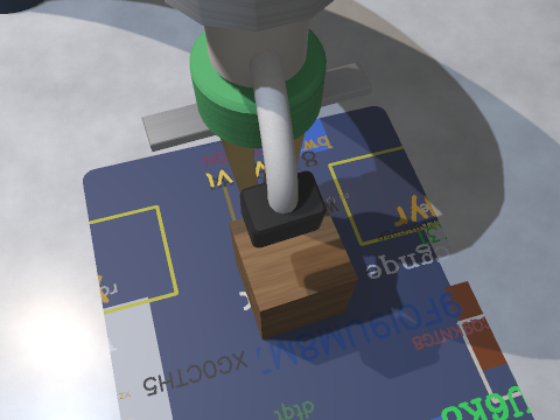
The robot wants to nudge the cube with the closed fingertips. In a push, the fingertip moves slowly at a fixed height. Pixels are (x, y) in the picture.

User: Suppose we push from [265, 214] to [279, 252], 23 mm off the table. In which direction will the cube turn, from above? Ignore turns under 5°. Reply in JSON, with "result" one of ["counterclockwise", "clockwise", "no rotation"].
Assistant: {"result": "no rotation"}
